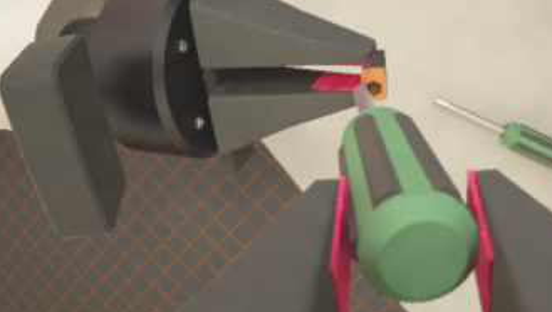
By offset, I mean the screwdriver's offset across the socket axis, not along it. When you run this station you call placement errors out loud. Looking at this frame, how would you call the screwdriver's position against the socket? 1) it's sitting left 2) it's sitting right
1
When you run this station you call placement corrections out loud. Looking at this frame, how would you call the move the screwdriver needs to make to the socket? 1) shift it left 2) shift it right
2
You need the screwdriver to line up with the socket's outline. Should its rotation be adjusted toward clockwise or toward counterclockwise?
It should be adjusted toward clockwise.
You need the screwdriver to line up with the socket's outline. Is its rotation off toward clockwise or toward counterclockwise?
It's off toward counterclockwise.
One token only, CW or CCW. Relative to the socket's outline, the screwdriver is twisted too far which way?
CCW
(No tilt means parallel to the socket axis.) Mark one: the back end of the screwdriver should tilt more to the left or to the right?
left
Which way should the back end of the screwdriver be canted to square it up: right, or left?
It should be canted left.
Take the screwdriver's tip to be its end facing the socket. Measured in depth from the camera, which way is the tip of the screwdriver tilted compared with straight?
Away from the camera
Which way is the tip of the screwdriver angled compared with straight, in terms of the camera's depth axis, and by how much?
Away from the camera, 13.2°
